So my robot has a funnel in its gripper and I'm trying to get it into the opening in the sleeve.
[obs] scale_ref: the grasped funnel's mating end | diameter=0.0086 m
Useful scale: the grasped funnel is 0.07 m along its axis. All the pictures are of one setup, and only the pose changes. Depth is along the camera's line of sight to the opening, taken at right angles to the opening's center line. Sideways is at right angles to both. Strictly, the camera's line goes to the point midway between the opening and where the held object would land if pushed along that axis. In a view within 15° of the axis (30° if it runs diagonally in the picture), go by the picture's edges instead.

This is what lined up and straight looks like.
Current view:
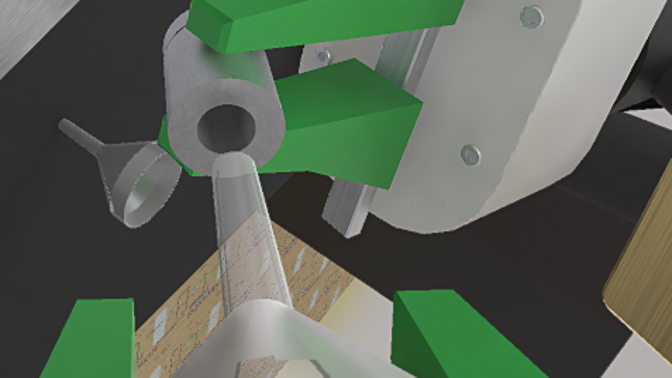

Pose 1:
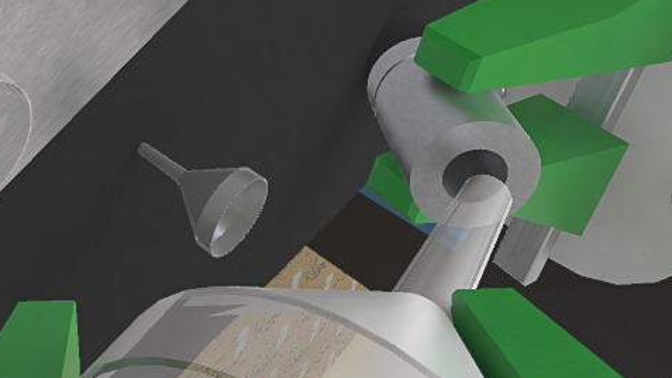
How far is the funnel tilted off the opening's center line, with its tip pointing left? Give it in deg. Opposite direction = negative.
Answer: -28
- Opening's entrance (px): (474, 176)

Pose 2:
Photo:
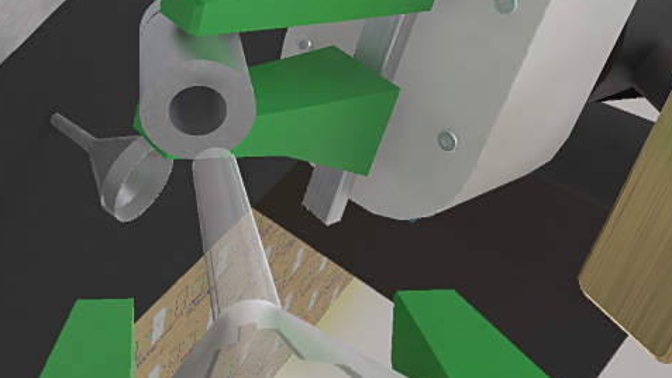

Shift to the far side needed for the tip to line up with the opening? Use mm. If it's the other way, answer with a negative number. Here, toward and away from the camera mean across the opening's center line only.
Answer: -1.6

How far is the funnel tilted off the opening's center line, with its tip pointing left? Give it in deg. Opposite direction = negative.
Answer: 3
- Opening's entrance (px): (197, 111)

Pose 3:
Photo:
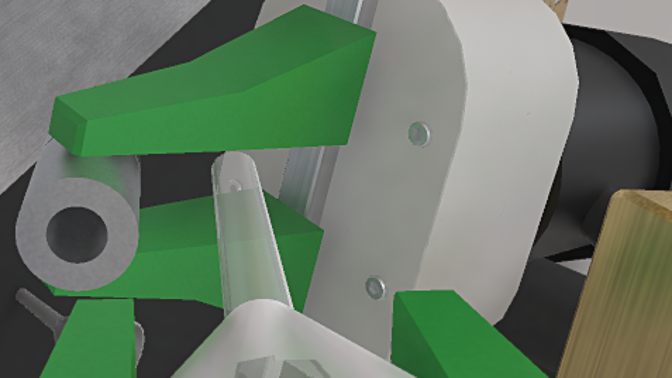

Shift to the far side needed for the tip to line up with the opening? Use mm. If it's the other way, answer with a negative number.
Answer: 11.2

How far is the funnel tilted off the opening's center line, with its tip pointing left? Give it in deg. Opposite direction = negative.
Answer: 1
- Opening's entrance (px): (76, 235)

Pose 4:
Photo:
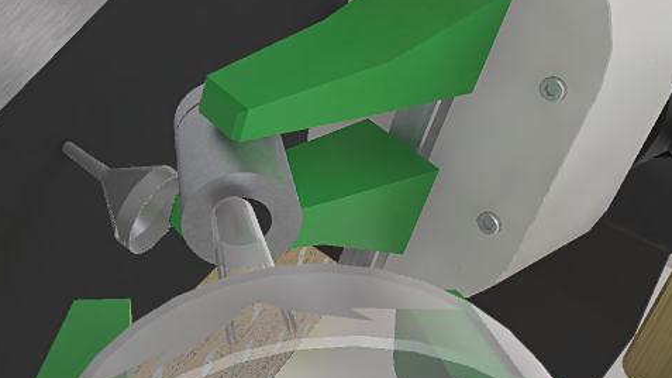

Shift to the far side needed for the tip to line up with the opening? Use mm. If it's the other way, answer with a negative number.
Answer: 3.6

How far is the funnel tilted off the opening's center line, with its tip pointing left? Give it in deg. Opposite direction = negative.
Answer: 2
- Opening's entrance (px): (241, 222)

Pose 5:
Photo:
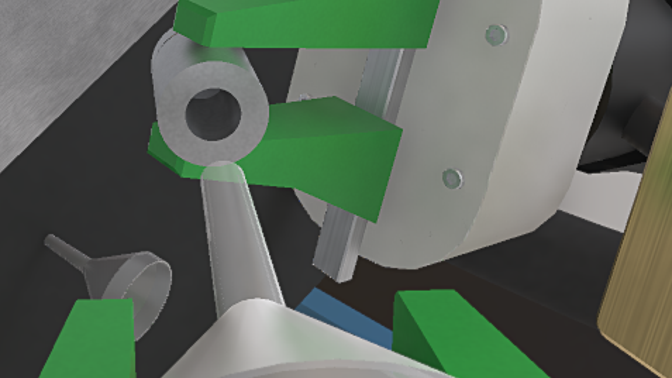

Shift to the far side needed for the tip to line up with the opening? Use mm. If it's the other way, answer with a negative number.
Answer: -3.7
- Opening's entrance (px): (213, 114)

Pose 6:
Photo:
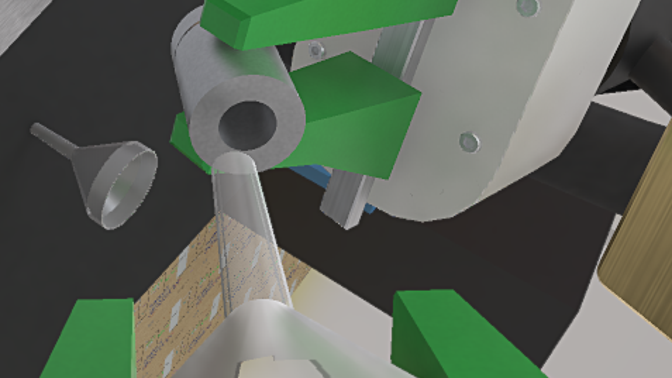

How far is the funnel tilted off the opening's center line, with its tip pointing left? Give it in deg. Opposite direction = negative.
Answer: -4
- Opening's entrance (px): (247, 126)

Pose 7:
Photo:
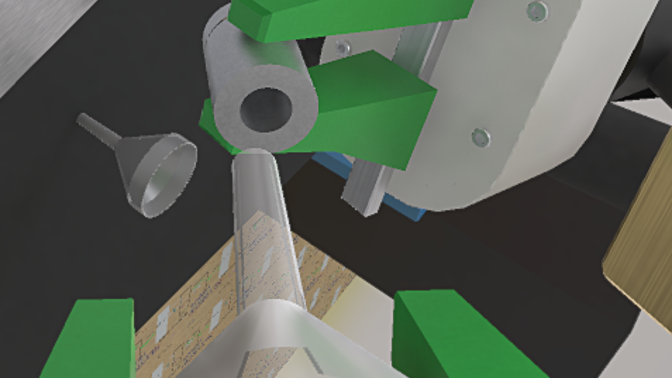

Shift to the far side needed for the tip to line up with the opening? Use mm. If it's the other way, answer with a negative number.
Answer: 8.0

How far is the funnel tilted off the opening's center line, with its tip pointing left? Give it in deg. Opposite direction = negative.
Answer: -3
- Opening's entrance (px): (266, 110)
